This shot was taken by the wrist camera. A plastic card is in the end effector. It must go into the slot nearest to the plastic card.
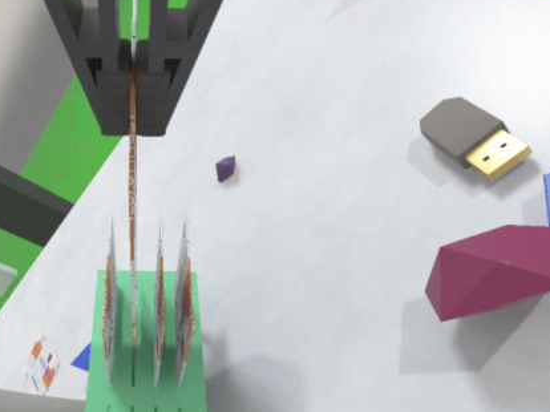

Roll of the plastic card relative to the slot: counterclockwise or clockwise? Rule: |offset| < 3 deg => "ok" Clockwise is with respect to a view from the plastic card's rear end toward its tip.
ok
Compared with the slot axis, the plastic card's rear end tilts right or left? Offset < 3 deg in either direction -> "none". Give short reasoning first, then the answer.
Tip at x=134, y=279
50 mm back along its center line: x=134, y=196
If it were straight, that would be at x=135, y=177
The difference has a component of 1.2 px left
At about 3.57 px/mm, that's 1.2 / 3.57 = 0.3 mm
Its rear end leans asin(0.3 / 50) = 0° that way
Answer: none
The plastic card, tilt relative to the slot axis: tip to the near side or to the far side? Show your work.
If it were straight, the plastic card would be seen about 36° from end-on
It's seen about 27° from end-on
Its rear end leans 36 - 27 = 9° to the near side, so its tip points to the far side
Answer: Far side
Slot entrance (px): x=134, y=332
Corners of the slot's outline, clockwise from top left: x=134, y=286, x=137, y=286, x=134, y=384, x=131, y=384
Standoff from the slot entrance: 42.7 mm
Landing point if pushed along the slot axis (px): x=134, y=332
